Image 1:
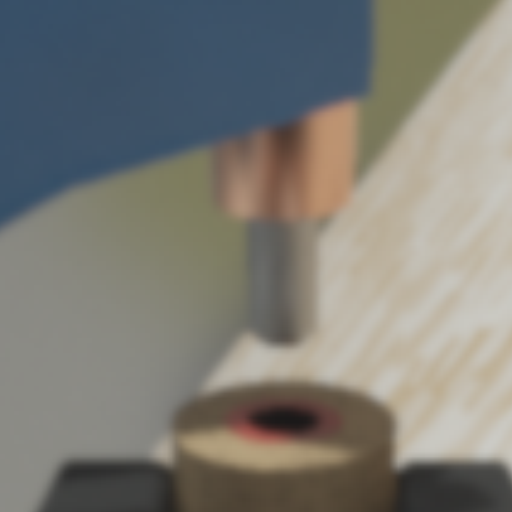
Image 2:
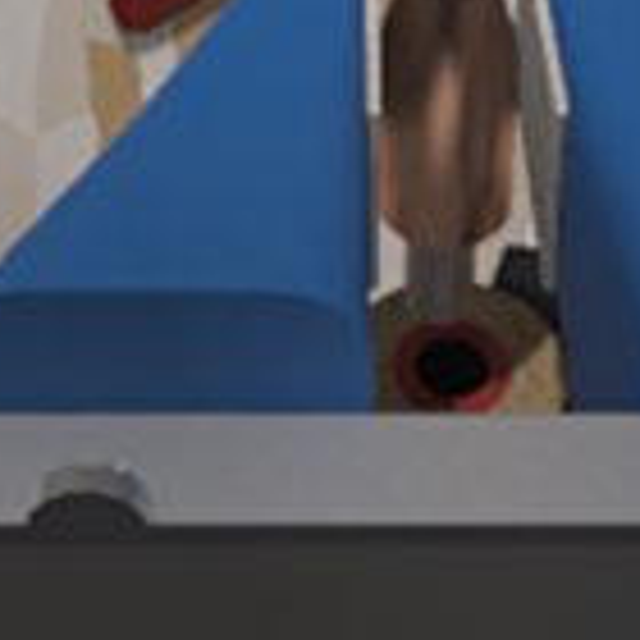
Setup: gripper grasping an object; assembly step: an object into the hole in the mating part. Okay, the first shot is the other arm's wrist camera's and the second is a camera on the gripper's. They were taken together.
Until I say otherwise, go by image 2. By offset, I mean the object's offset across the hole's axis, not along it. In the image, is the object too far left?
Yes
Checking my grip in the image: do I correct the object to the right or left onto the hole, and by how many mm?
Right, 1.2 mm
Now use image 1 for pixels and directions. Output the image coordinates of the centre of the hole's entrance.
(283, 420)
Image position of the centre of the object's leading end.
(283, 339)
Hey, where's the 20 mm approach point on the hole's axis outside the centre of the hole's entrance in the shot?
(281, 168)
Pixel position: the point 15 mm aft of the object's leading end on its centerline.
(281, 145)
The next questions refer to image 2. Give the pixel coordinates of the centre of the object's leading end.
(439, 303)
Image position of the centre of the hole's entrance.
(451, 367)
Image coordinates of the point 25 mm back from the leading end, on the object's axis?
(447, 46)
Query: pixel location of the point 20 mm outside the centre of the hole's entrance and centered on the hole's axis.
(458, 173)
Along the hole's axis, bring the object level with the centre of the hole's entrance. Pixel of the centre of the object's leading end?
(437, 362)
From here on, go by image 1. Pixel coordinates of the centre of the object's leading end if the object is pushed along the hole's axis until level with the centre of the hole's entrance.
(284, 415)
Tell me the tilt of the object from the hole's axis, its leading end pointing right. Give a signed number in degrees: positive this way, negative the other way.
0
